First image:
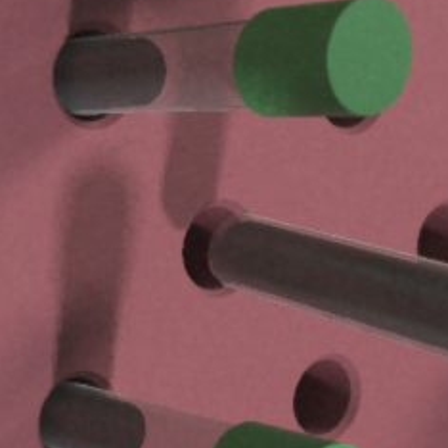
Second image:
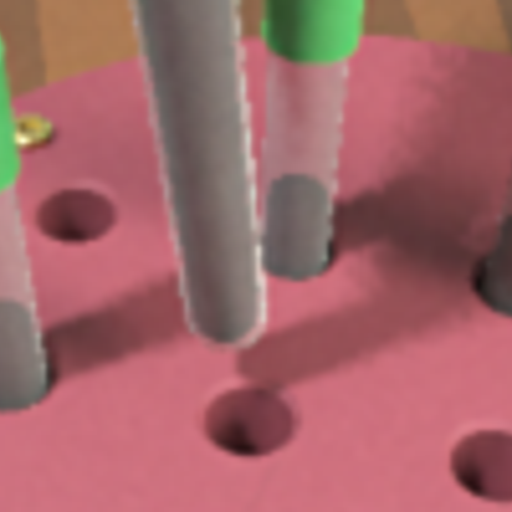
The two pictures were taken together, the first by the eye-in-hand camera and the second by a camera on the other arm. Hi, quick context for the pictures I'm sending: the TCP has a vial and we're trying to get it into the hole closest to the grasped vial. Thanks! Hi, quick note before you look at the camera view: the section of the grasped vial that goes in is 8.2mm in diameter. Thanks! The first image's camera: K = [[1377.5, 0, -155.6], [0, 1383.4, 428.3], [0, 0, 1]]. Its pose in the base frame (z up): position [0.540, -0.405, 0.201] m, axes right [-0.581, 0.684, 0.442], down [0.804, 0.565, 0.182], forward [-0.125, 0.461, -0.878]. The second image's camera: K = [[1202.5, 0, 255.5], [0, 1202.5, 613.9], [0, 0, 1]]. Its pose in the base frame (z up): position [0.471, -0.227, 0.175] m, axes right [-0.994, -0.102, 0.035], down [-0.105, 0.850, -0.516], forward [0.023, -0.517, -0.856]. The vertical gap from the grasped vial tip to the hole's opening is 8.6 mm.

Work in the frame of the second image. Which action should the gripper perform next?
Tilt the vial's rear end 6° right and 5° away from the camera, pivoting on its tip. Shift the vial 2.6 mm right and 5.0 mm towards the camera. Then guide it straight in.
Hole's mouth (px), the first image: (220, 249)
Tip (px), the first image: (234, 248)
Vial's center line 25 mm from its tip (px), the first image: (414, 301)
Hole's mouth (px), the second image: (248, 415)
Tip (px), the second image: (227, 323)
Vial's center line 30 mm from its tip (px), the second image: (195, 81)
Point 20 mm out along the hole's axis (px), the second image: (255, 275)
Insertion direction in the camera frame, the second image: [-0.03, 0.52, 0.86]
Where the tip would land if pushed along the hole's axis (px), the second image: (226, 380)
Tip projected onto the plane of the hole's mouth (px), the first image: (183, 243)
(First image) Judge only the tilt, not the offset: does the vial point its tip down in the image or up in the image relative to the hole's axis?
Up
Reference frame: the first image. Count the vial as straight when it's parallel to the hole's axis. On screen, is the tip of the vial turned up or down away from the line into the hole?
up
